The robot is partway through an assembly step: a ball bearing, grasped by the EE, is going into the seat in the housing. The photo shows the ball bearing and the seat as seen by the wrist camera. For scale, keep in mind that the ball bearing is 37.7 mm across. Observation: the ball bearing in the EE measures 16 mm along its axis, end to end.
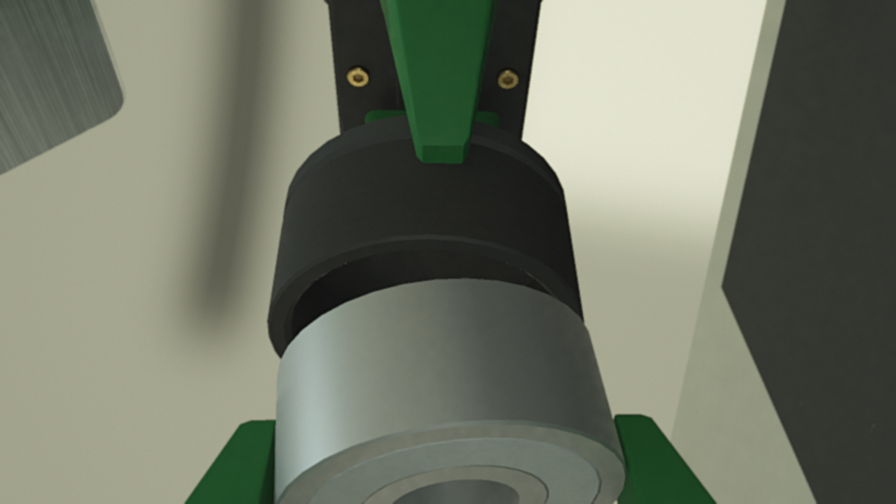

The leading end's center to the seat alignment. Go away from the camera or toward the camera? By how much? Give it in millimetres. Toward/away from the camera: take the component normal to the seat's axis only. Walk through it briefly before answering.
Leading end at (437, 375), seat at (426, 339)
Gap along the axis ≈ 12.6 mm
Pushed straight in, it lands at (436, 291)
Its miss has a component of 47.9 px toward the camera
Scale that way ≈ 4.24 px/mm
Offset = 47.9 / 4.24 = 11.3 mm
Final answer: 11.3 mm away
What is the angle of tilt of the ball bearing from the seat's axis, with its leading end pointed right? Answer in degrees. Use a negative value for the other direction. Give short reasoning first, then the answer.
Leading end at (437, 375)
10 mm back along its center line: (446, 452)
If it were straight, that would be at (438, 453)
The difference has a component of 8.8 px right
At about 8.91 px/mm, that's 8.8 / 8.91 = 1.0 mm
Its rear end leans asin(1.0 / 10) = 6° that way, so its leading end points left
Final answer: -6
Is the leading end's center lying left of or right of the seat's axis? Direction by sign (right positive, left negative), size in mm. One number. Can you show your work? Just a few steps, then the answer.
Leading end at (437, 375), seat at (426, 339)
Gap along the axis ≈ 12.6 mm
Pushed straight in, it lands at (436, 291)
Its miss has a component of 9.9 px right
Scale that way ≈ 7.37 px/mm
Offset = 9.9 / 7.37 = 1.3 mm
Final answer: 1.3
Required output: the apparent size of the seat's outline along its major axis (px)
271
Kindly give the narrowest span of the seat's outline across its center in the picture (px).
150
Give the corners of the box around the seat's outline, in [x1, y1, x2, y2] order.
[290, 254, 561, 404]
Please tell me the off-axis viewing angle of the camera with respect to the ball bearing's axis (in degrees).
59
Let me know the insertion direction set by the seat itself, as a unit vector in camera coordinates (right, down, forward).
[-0.02, -0.77, 0.64]
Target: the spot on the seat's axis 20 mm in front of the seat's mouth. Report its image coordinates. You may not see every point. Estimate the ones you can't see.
(426, 473)
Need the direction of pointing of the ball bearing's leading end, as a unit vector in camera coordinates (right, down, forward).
[-0.12, -0.76, 0.64]
